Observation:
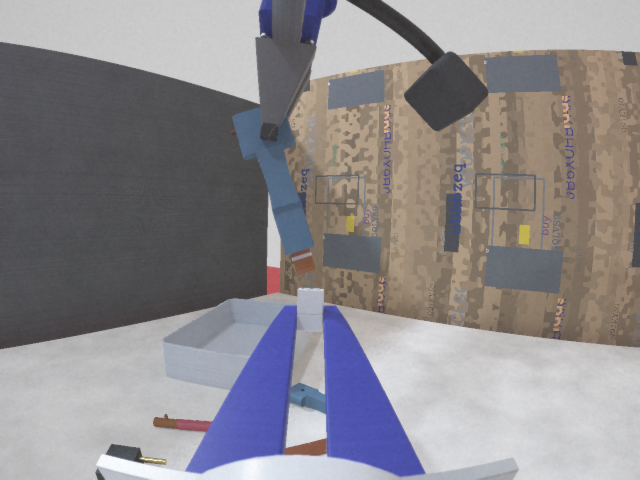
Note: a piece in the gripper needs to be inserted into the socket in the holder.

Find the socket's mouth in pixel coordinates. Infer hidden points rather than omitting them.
(311, 289)

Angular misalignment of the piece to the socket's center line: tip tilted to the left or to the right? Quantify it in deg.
right, 18.9°

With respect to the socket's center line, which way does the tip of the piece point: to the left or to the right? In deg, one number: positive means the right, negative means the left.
18.9

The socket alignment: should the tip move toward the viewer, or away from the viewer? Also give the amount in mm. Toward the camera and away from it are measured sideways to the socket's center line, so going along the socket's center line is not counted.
Unclear from this view: somewhere between 6.0 mm toward and 8.0 mm away. I'd look again from closer, or from another side.

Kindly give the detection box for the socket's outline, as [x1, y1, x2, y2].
[300, 288, 321, 289]

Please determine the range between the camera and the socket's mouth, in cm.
19.7 cm

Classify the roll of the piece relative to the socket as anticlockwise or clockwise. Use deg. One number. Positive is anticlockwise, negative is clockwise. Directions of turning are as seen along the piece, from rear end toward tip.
13.4

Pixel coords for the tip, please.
(306, 272)

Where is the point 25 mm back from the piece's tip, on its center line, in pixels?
(293, 229)

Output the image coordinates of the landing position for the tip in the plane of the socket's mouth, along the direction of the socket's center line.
(306, 288)
